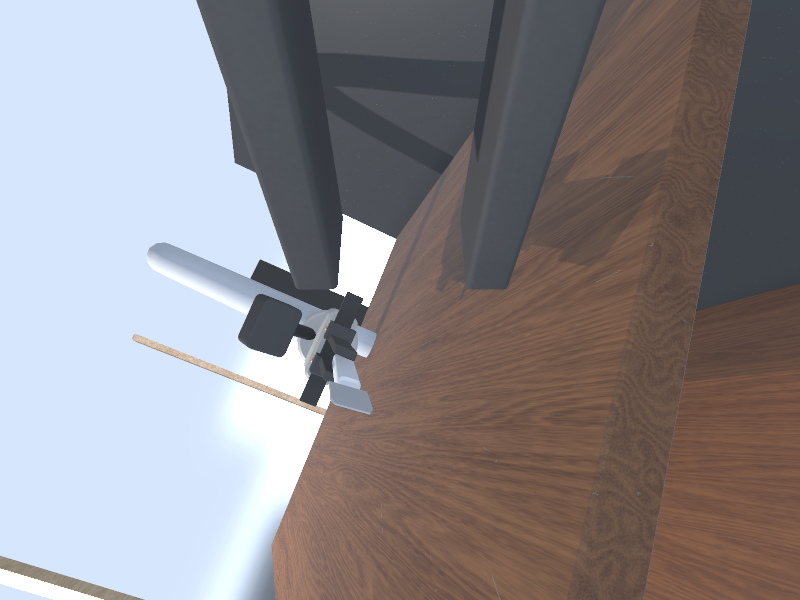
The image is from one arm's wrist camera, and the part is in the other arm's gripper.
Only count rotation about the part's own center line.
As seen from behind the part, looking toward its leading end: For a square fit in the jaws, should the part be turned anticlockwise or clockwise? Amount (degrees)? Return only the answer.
6° anticlockwise
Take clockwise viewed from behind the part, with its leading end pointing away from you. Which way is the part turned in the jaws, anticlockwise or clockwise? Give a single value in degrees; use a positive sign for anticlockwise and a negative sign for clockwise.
-6
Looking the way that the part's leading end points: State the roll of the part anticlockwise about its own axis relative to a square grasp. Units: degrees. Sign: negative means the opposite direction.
-6
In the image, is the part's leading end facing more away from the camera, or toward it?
toward
